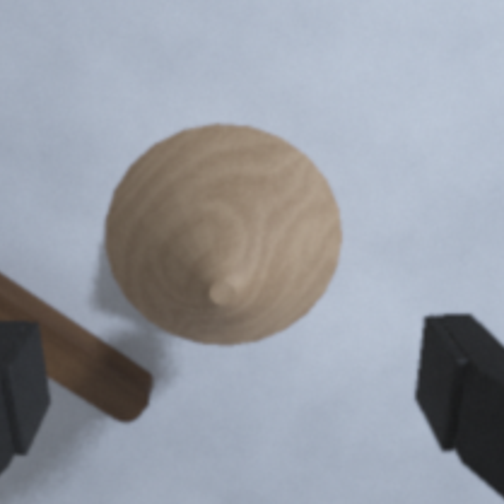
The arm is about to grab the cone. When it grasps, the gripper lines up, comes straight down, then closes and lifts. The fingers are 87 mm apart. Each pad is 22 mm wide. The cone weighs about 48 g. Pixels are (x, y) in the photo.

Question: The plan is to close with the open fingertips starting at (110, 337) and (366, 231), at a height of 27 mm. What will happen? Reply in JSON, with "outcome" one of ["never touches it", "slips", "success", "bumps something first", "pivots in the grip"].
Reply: {"outcome": "slips"}
